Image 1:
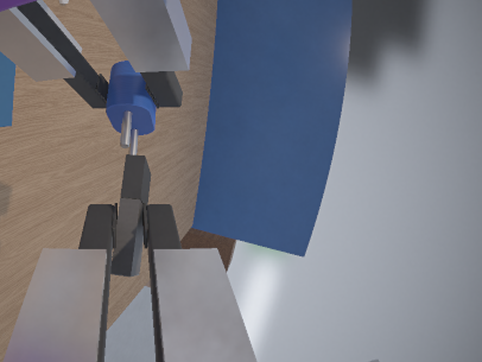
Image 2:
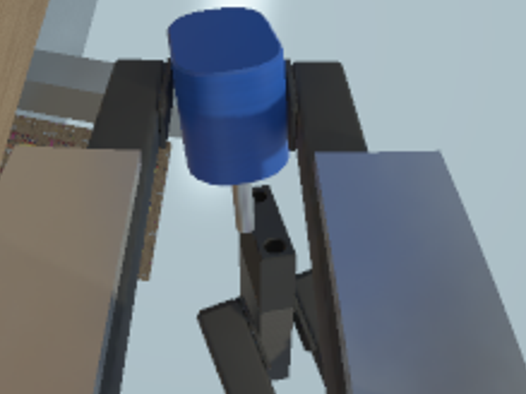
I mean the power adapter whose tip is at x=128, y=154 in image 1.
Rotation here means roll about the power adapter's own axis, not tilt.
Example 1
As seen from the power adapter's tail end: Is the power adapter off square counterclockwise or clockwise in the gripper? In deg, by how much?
9 degrees counterclockwise
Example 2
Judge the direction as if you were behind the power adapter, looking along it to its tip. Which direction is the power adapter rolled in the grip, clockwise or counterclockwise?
counterclockwise
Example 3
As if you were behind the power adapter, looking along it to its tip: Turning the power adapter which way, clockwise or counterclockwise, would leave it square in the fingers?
clockwise
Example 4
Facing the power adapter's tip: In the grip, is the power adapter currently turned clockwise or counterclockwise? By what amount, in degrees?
9 degrees clockwise
